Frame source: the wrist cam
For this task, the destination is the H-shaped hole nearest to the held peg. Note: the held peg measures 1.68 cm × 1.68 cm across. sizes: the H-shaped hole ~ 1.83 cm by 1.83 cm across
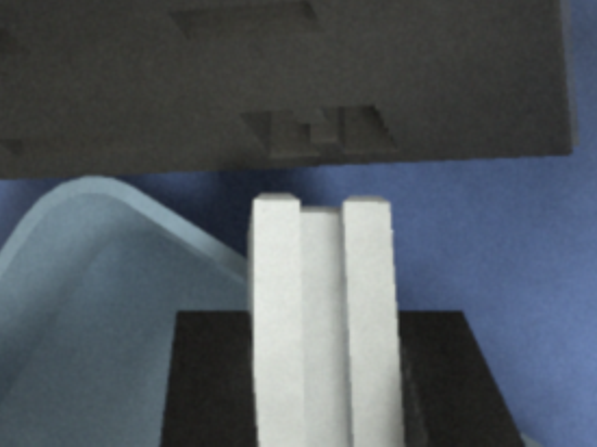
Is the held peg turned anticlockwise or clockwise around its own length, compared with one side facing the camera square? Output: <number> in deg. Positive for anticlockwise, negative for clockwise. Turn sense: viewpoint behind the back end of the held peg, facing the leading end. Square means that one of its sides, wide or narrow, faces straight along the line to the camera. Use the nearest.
-5
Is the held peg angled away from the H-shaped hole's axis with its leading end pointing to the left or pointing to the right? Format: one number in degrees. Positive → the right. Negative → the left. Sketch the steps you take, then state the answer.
Leading end at x=315, y=210
20 mm back along its center line: x=320, y=374
If it were straight, that would be at x=314, y=373
The difference has a component of 5.3 px to the right
At about 8.27 px/mm, that's 5.3 / 8.27 = 0.6 mm
Its back end leans asin(0.6 / 20) = 2° that way, so its leading end points to the left
So: -2
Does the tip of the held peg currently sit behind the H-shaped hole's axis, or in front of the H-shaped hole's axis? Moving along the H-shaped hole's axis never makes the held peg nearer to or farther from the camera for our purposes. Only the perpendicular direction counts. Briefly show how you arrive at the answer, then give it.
Leading end at x=315, y=210, H-shaped hole at x=318, y=133
Gap along the axis ≈ 11.1 mm
Pushed straight in, it lands at x=315, y=128
Its miss has a component of 4.5 px toward the viewer
Scale that way ≈ 2.47 px/mm
Offset = 4.5 / 2.47 = 1.8 mm
So: In front
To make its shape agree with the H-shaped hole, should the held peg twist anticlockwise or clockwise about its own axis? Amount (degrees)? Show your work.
Across its leading end, its midline runs from x=259, y=209 to x=371, y=211
Matched to the H-shaped hole, that would run from x=260, y=213 to x=371, y=207
So it's rolled about 17° clockwise
So: 17° anticlockwise
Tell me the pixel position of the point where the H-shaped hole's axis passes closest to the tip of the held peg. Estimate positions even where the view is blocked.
x=318, y=214
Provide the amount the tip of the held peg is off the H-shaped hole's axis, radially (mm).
1.9
